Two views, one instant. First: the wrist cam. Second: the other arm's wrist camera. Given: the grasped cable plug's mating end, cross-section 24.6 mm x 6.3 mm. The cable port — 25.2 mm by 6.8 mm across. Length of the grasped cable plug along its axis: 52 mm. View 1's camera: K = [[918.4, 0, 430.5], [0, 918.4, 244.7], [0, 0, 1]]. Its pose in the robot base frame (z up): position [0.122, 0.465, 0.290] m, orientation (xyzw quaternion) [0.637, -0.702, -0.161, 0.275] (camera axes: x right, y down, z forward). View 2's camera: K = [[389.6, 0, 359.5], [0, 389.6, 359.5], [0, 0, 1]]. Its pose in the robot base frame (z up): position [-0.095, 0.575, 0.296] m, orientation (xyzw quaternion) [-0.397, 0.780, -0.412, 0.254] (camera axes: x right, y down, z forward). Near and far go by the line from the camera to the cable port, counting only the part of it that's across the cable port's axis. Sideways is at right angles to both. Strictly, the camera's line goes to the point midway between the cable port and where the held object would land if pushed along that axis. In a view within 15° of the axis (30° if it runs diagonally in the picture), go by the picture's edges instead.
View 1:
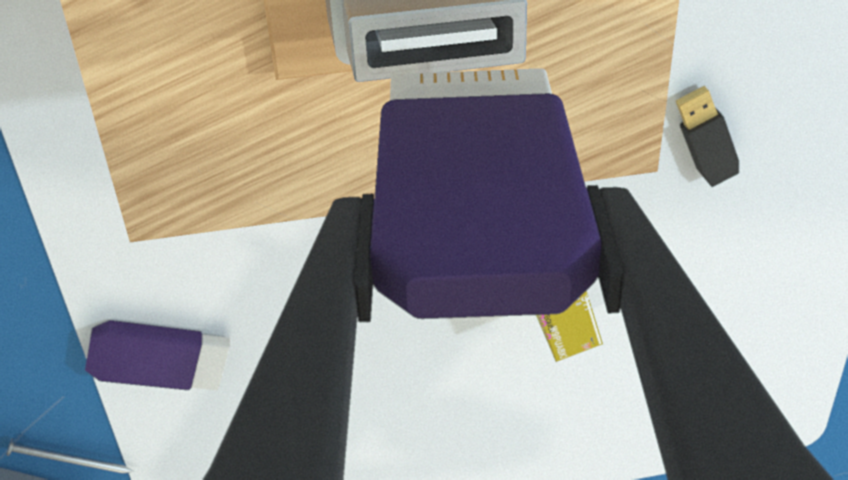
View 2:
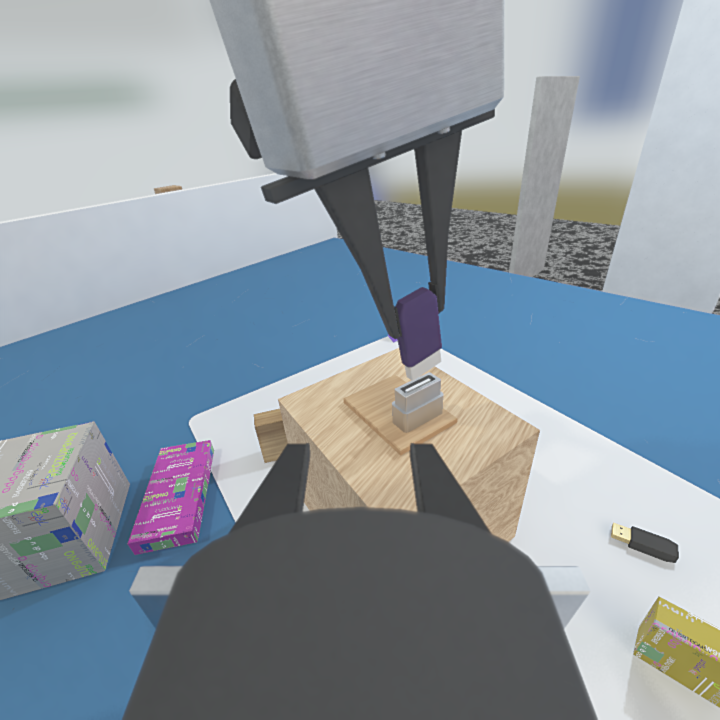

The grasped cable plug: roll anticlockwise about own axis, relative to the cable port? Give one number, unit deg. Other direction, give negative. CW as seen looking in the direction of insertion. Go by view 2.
0
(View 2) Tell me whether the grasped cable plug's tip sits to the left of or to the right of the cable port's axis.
Right
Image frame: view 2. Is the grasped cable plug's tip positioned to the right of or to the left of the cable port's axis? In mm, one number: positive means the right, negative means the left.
+3.7
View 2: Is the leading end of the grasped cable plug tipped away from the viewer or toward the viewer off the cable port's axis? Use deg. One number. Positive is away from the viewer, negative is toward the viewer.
+6
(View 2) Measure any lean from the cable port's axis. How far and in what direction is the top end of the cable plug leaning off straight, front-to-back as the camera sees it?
6° toward the camera
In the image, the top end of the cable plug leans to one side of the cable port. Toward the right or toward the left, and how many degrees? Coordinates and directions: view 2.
Toward the left, 8°
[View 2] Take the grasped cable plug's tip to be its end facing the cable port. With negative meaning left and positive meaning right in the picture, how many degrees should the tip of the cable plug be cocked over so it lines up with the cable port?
-8°
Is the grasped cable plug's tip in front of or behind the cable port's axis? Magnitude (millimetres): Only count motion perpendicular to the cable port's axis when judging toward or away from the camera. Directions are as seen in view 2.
0.8 mm in front
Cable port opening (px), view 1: (440, 41)
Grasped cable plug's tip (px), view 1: (468, 88)
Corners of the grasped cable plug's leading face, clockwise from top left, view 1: (390, 73), (546, 67), (545, 103), (392, 109)
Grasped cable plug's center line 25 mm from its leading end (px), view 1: (476, 170)
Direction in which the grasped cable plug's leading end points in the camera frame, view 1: [-0.01, -0.59, 0.81]
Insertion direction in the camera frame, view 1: [-0.18, -0.58, 0.80]
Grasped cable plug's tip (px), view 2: (424, 369)
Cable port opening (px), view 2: (418, 383)
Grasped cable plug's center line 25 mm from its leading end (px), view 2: (419, 336)
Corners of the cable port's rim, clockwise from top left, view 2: (399, 388), (429, 374), (436, 379), (406, 394)
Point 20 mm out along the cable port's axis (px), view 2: (418, 357)
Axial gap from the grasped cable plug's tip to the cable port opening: 12.0 mm
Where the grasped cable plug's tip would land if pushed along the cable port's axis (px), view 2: (423, 384)
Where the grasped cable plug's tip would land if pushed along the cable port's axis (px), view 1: (453, 57)
